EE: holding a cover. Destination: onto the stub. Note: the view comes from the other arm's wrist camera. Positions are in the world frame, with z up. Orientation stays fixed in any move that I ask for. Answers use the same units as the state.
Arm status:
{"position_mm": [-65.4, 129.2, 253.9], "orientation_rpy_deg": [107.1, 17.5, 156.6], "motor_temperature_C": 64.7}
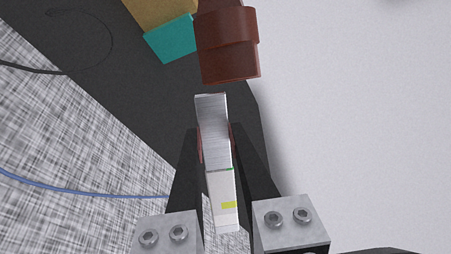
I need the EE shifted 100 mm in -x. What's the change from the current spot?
[-100.0, 0.0, 0.0]
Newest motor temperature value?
64.7 C
